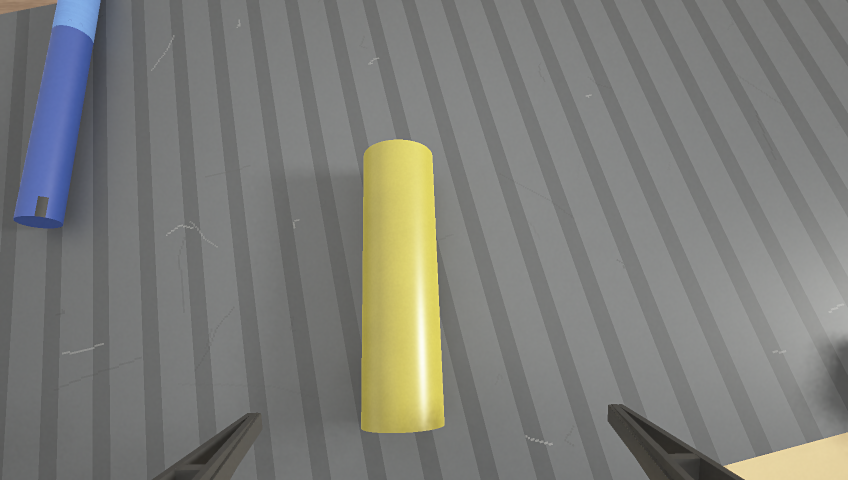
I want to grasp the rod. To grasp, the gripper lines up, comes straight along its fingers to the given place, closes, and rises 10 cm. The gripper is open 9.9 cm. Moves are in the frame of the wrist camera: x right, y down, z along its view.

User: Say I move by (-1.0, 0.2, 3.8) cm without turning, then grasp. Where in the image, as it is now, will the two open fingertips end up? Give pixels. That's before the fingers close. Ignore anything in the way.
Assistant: (276, 382) and (536, 375)

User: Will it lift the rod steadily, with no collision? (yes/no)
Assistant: yes

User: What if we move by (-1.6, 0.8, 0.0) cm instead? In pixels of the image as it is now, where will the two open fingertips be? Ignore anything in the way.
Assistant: (205, 448) and (550, 440)
